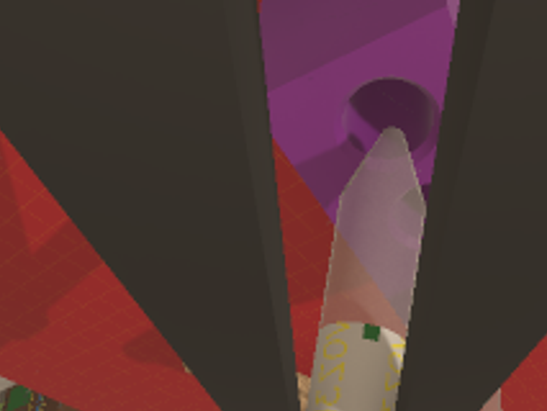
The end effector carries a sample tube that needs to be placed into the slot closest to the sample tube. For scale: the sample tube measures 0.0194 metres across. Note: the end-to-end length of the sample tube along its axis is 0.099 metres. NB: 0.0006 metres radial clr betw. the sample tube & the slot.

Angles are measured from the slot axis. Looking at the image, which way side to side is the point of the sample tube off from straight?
Right

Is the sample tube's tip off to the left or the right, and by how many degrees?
The right, 6°

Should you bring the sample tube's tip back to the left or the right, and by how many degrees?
The left, 6°

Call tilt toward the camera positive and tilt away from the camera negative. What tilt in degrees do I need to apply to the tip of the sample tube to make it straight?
-11°

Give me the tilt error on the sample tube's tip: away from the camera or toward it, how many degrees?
Toward the camera, 11°

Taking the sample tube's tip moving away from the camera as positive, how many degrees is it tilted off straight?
-11°

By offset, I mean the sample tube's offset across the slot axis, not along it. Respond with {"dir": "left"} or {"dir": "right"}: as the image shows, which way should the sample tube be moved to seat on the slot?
{"dir": "left"}
